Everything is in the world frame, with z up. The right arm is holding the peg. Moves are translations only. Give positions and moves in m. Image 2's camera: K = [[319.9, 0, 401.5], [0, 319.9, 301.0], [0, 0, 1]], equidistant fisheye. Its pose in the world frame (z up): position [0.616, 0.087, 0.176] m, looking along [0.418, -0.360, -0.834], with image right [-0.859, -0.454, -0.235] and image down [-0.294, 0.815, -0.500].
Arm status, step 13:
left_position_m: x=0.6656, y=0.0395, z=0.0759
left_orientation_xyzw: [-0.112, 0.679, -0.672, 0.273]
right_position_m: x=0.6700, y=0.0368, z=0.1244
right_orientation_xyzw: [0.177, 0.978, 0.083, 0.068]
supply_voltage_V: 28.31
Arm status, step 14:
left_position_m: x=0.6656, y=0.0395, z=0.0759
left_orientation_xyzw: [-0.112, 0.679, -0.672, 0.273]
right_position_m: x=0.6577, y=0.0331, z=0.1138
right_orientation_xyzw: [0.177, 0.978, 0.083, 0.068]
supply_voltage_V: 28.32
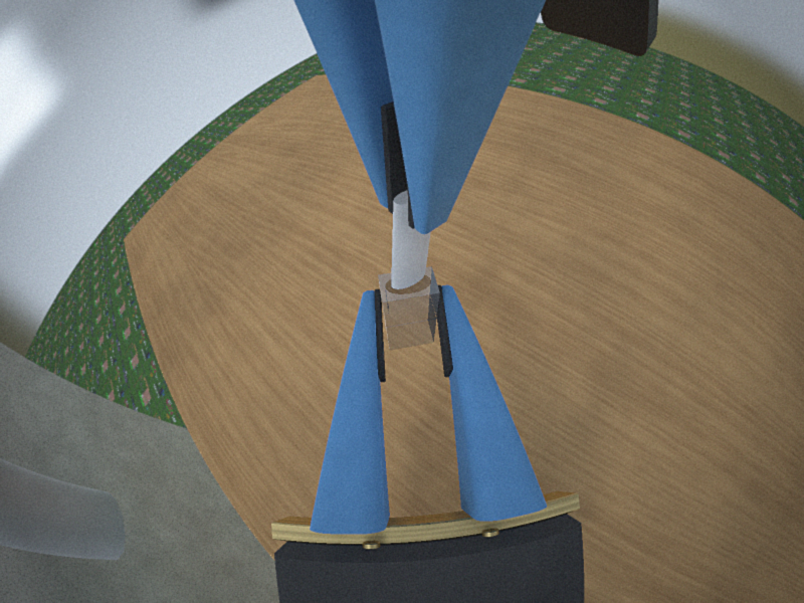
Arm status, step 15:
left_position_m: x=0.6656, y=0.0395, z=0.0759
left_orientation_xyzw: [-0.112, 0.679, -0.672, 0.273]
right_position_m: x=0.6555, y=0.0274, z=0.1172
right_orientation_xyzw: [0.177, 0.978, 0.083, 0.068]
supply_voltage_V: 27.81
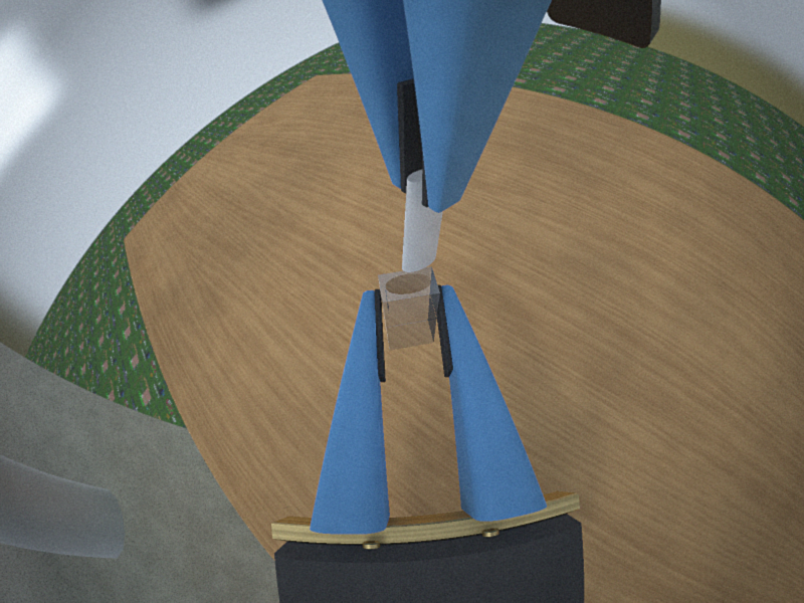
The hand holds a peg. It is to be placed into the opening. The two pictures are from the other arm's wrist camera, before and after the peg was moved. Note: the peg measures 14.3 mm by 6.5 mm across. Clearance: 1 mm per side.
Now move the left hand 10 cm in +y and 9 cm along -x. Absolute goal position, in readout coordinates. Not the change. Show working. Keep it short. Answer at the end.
Now at x=0.6656, y=0.0395, z=0.0759
Move by x=-0.0900, y=0.1000, z=0.0000
x: 0.6656 - 0.0900 = 0.5756
y: 0.0395 + 0.1000 = 0.1395
z: 0.0759 + 0.0000 = 0.0759
Answer: x=0.5756, y=0.1395, z=0.0759
